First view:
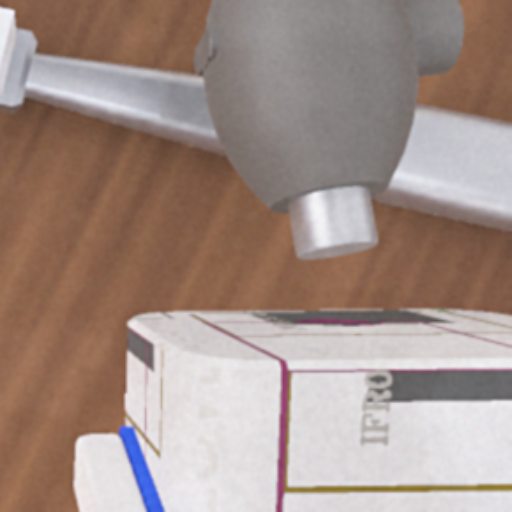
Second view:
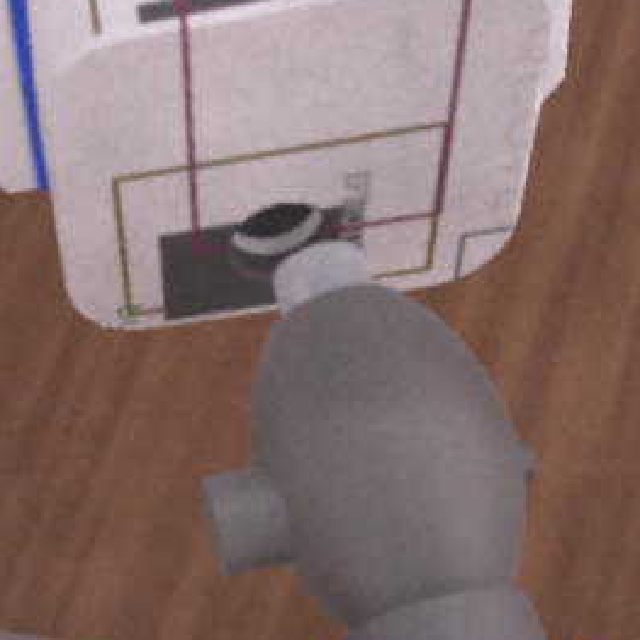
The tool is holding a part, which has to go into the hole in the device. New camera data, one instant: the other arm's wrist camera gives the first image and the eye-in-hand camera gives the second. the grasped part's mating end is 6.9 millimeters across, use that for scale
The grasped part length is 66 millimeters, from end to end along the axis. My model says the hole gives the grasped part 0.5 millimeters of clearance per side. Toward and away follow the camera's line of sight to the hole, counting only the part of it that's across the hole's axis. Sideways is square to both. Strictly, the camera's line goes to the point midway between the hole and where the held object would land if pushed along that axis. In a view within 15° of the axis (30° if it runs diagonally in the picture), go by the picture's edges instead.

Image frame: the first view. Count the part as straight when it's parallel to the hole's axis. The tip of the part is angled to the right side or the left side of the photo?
It is angled to the right side.

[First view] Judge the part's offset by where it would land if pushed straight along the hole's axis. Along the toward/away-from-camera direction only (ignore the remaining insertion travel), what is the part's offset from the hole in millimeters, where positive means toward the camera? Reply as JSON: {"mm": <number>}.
{"mm": 3.7}

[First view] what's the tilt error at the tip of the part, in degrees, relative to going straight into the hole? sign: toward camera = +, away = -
+12.1°

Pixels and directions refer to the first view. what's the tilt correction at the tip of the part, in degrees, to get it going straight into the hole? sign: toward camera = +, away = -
-12.1°
